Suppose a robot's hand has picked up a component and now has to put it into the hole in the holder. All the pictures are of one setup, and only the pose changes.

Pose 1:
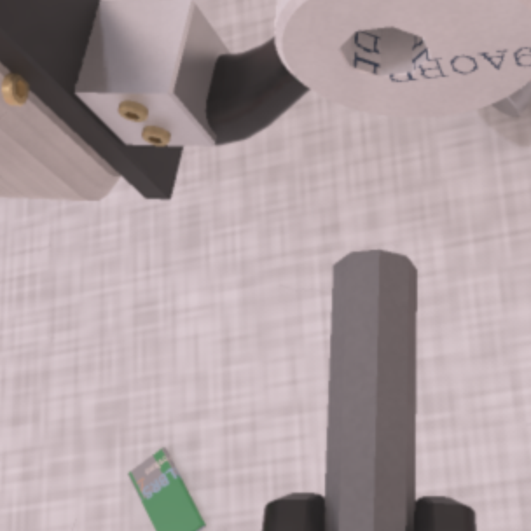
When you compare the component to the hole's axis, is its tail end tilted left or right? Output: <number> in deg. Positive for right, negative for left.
+0.2
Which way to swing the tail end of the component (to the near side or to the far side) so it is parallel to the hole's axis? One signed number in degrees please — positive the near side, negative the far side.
-0.1
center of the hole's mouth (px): (385, 53)
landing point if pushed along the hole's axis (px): (380, 74)

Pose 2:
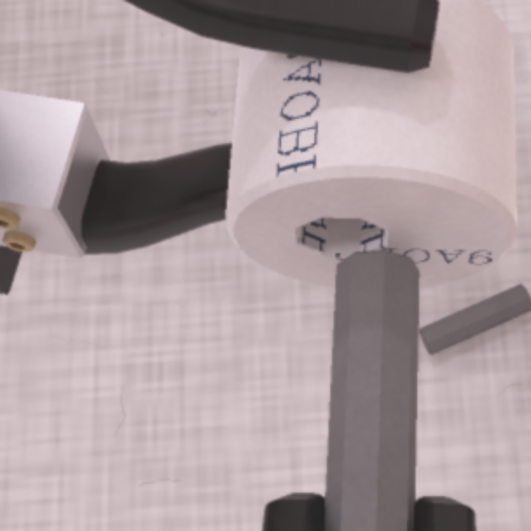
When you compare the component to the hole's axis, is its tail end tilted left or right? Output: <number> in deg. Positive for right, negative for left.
-0.2
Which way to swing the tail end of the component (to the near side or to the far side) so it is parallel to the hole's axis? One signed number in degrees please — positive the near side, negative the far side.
0.0
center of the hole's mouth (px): (342, 237)
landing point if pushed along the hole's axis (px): (378, 250)

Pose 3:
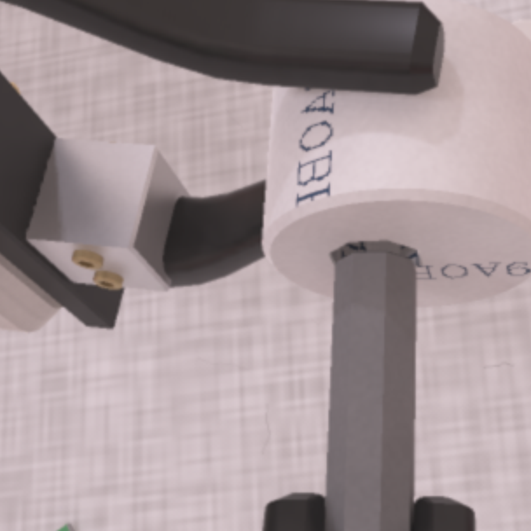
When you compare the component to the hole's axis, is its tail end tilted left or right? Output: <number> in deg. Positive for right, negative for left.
+0.1
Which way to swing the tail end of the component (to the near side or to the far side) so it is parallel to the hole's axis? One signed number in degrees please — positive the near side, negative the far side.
0.0
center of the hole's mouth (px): (376, 259)
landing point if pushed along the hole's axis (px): (376, 259)

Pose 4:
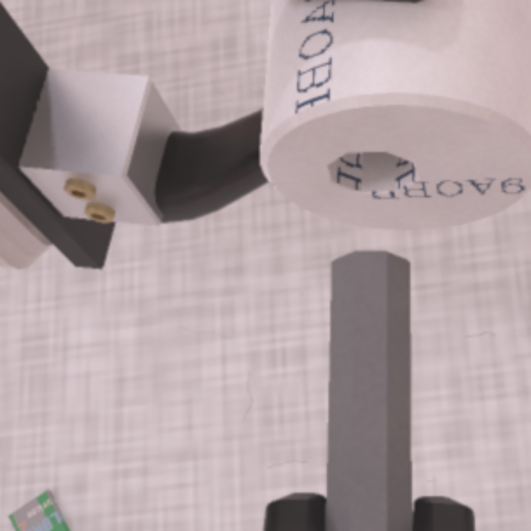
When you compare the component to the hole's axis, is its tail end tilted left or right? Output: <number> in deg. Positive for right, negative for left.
+1.3
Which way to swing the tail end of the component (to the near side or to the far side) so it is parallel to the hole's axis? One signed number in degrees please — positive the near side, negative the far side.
-0.1
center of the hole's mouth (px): (372, 173)
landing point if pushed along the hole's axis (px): (373, 183)

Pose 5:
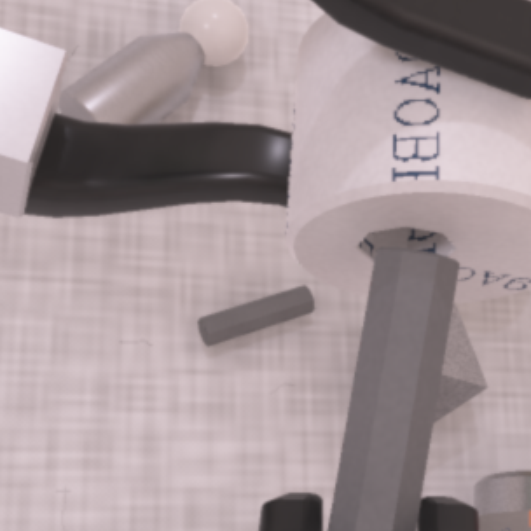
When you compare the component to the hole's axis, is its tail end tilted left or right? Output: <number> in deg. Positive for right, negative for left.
-8.5
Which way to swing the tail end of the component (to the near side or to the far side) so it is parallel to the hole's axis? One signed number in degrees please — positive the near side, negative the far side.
+16.1
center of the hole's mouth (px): (406, 247)
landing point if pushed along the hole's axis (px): (417, 238)

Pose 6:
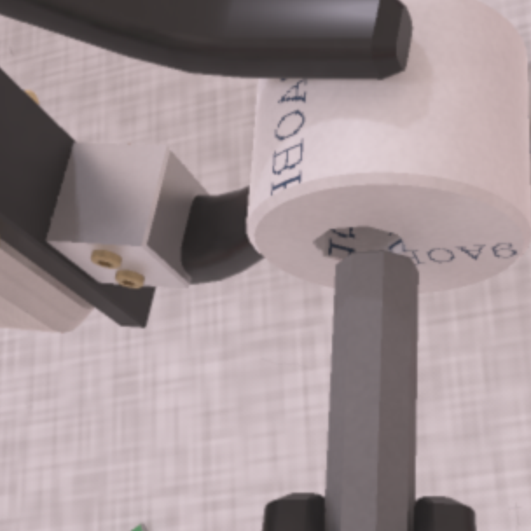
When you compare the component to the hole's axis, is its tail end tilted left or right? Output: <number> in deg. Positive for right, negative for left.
0.0
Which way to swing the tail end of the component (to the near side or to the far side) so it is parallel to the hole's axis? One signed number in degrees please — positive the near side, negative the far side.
0.0
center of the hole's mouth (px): (360, 245)
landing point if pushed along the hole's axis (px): (378, 245)

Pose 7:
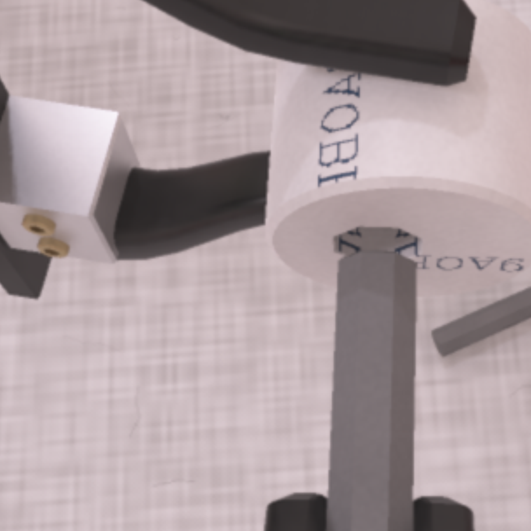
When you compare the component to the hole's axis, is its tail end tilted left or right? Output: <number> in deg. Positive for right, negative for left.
0.0
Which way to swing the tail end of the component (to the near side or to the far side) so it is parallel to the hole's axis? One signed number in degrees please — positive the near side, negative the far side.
0.0
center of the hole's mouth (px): (378, 245)
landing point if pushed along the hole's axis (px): (378, 245)
